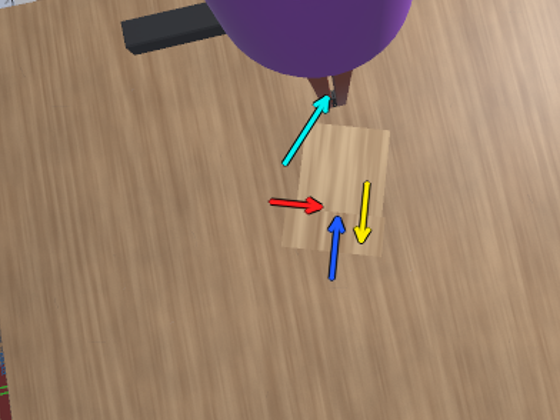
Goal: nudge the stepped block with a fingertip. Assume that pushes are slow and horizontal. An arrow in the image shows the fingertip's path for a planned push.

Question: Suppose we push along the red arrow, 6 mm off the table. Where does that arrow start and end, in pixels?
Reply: From [271, 201] to [319, 206]

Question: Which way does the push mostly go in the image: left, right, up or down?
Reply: right

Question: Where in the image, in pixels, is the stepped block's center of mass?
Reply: [338, 208]

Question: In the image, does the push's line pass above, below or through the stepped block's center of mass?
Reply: Through it

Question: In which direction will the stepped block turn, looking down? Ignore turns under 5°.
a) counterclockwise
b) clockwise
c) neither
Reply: c
